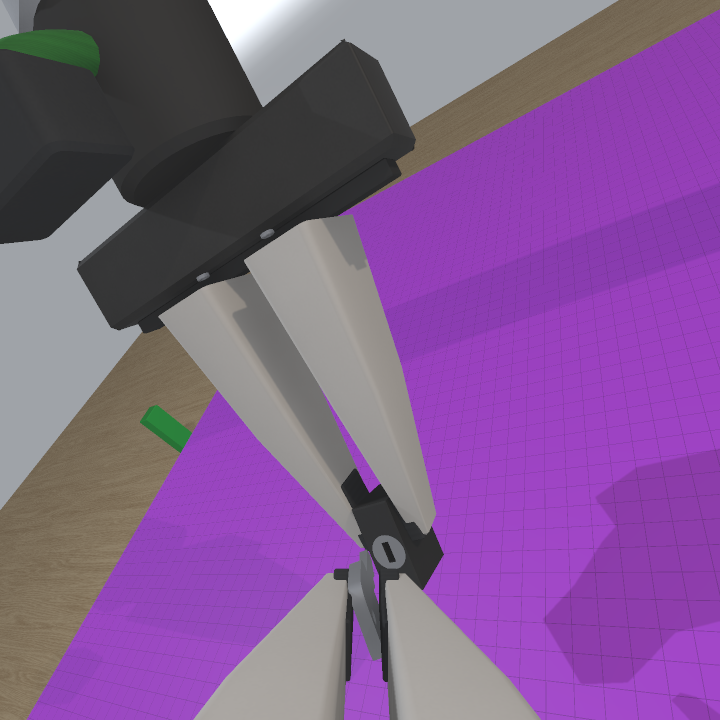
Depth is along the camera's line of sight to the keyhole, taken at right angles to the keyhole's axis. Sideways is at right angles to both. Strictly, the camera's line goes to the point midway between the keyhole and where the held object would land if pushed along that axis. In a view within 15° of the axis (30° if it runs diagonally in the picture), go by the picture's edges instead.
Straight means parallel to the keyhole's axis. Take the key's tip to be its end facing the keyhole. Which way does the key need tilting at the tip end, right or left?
Right

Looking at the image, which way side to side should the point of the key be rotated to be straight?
Right

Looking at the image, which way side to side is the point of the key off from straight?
Left

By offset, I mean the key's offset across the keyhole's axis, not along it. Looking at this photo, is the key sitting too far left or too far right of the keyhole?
It's sitting too far left.

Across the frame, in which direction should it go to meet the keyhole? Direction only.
right

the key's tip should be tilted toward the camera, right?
yes

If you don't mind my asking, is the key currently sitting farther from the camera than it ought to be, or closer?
closer

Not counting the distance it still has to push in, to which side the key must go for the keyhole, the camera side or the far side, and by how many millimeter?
To the far side, 3.8 mm.

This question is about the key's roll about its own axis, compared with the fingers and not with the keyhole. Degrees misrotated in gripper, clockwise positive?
-20.1°

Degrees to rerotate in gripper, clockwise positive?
+20.1°
